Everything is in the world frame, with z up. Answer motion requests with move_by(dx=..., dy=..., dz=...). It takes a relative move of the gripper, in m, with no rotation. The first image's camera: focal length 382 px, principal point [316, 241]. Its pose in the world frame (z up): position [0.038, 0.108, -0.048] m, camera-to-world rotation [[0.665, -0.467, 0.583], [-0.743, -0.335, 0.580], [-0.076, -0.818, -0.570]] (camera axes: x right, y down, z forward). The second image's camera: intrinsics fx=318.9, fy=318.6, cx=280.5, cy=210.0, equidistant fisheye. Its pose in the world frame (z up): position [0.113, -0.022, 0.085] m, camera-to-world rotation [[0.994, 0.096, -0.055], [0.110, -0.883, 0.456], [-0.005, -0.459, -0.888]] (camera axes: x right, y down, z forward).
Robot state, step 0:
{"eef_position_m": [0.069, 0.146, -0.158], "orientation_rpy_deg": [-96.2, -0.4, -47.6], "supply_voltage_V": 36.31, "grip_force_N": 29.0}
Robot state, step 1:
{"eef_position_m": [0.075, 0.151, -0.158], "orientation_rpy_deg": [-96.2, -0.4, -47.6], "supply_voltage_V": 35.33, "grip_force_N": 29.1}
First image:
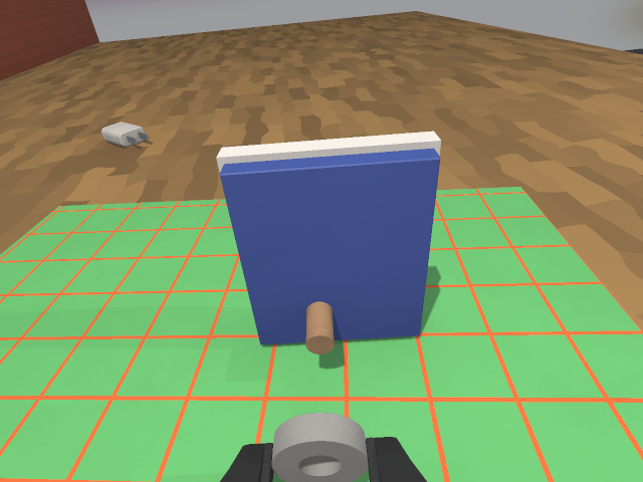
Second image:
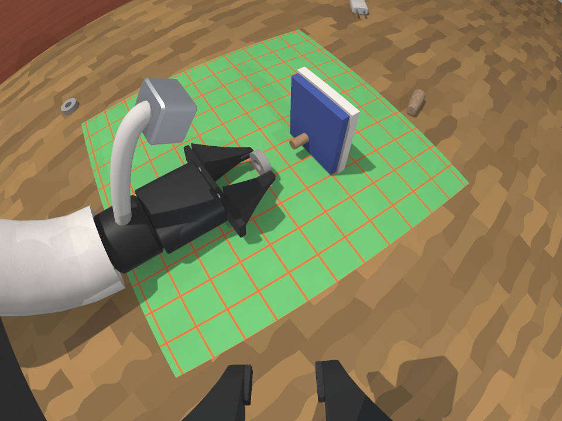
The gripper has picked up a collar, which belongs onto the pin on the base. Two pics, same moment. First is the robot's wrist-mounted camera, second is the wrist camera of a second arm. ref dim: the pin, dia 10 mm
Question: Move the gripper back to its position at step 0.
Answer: move_by(dx=-0.006, dy=-0.005, dz=0.000)
